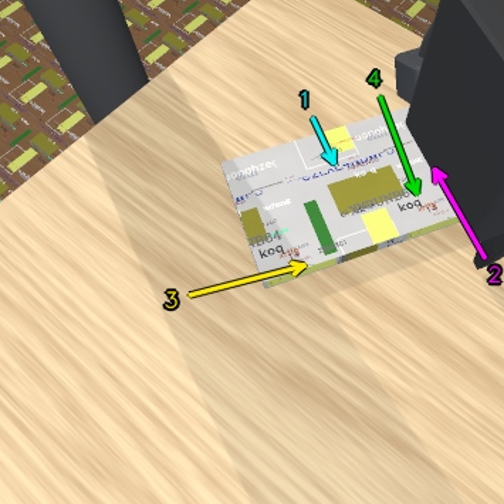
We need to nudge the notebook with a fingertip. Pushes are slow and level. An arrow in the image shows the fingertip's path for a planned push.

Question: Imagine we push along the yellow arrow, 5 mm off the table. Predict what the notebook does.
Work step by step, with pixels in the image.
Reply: The push goes from (190, 295) to (304, 265).
In the image, it goes mostly right.
The center of mass is at (343, 190).
The push's line passes below the center of mass.
Pushing right, below the center of mass, turns it counterclockwise.
Answer: It slides, and turns counterclockwise by about 10° (seen from above).
